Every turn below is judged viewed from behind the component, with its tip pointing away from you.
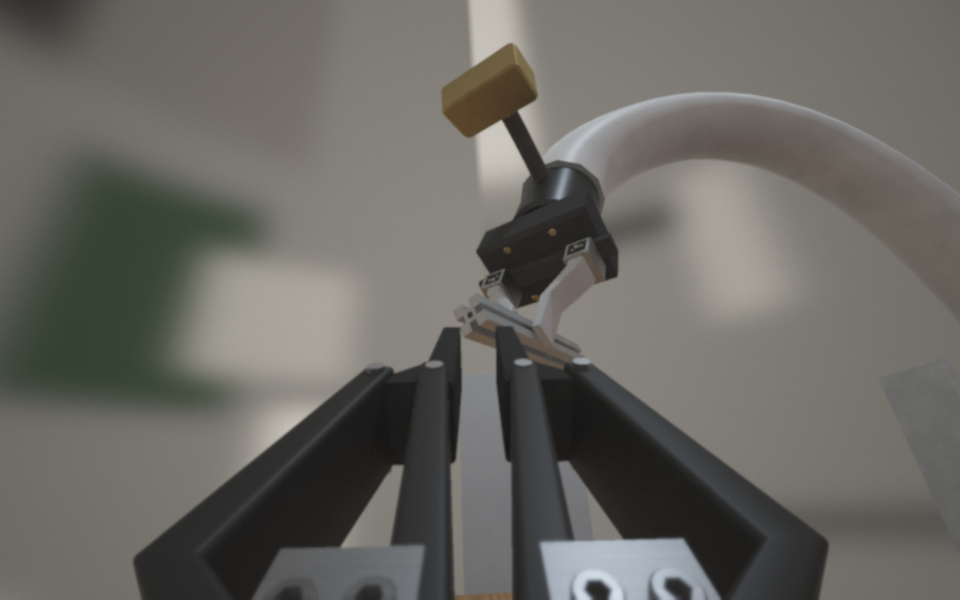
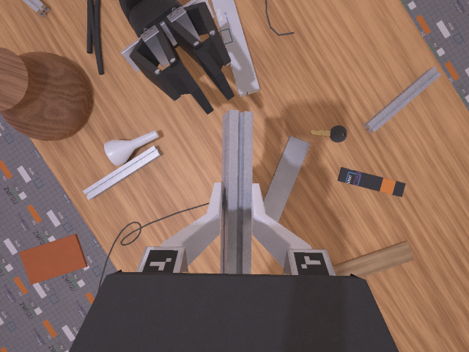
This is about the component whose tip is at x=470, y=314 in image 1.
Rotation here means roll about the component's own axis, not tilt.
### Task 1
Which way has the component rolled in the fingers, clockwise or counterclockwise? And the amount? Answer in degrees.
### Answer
19.4° clockwise
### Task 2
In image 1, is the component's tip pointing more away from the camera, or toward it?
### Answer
toward
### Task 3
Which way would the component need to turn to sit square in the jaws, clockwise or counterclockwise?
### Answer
counterclockwise
